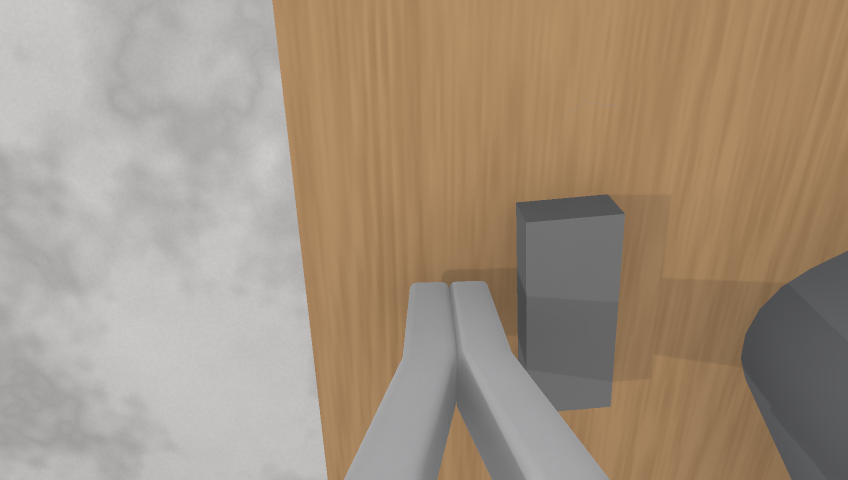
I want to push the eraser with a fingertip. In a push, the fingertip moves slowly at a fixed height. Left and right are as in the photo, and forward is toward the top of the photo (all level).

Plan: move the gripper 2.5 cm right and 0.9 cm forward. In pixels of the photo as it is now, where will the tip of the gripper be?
[548, 277]

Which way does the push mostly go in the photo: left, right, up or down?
right

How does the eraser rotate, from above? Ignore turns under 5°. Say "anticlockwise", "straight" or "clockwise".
clockwise
